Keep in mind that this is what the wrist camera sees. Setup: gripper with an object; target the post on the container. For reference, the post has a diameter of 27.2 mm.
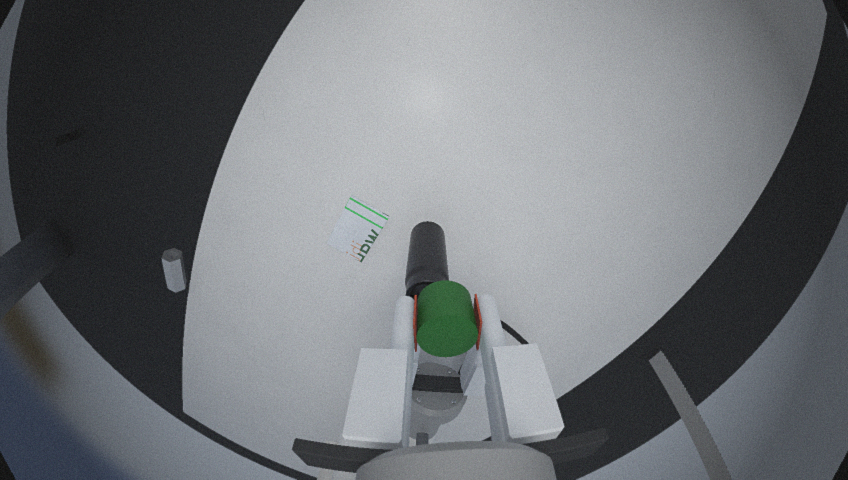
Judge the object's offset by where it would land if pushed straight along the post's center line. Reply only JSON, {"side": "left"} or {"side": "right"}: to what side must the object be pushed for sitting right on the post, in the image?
{"side": "left"}
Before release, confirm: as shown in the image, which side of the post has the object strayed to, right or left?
Right
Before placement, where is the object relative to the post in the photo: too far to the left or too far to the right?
It's too far to the right.
